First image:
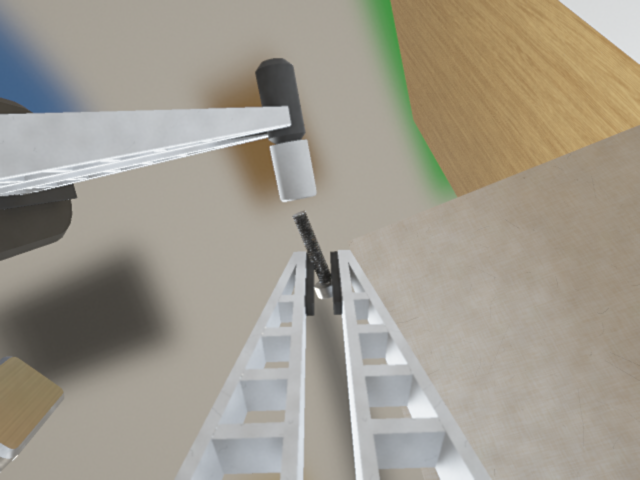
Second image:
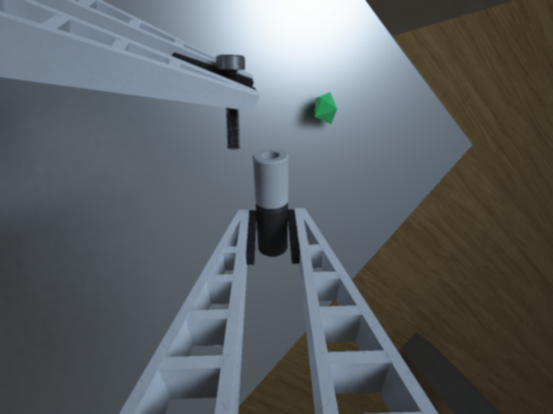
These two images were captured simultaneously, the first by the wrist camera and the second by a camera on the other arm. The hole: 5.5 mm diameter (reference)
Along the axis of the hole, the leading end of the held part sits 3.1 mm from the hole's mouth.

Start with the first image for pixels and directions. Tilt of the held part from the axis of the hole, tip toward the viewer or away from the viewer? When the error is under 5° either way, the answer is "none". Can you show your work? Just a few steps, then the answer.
Tip at [298, 213]
20 mm back along its center line: [326, 279]
If it were straight, that would be at [312, 284]
The difference has a component of 1.0 px away from the viewer
At about 1.14 px/mm, that's 1.0 / 1.14 = 0.9 mm
Its tail end leans asin(0.9 / 20) = 3° that way, so its tip points toward the viewer
So: none
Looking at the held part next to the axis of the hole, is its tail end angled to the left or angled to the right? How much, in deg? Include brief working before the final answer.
Tip at [298, 213]
20 mm back along its center line: [326, 279]
If it were straight, that would be at [312, 284]
The difference has a component of 14.3 px to the right
At about 3.63 px/mm, that's 14.3 / 3.63 = 3.9 mm
Its tail end leans asin(3.9 / 20) = 11° that way, so its tip points to the left
So: Right, 11°
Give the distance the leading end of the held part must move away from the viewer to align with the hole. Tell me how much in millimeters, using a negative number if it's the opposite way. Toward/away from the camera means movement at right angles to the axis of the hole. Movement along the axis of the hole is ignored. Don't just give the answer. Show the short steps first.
The first image: tip at [298, 213], hole at [299, 197]
The second image: tip at [233, 148], hole at [270, 155]
Let g be the gap along the axis, d the offset away from the first image's camera, and s the offset to the right in the first image
s ≈ -0.9 mm
In the first image it looks 4.0 mm out along the axis: 1.0 g - 0.09 d = 4.0
In the second image it looks -10.5 mm across the axis (right is positive): 1.0 d - 0.07 s = -10.5
Solving: g = 3.0 mm, d = -10.6 mm
So: 10.6
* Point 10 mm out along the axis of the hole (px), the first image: [305, 231]
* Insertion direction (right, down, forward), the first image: [-0.18, -0.96, -0.21]
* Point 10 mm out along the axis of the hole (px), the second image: [269, 122]
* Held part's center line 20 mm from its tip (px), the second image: [231, 72]
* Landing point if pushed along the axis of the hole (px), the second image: [234, 158]
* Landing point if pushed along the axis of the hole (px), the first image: [296, 201]
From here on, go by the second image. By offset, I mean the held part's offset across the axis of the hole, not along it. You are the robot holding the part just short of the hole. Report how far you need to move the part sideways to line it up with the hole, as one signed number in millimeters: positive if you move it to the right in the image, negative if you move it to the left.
+10.6 mm
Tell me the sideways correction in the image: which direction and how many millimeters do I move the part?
Right, 10.6 mm
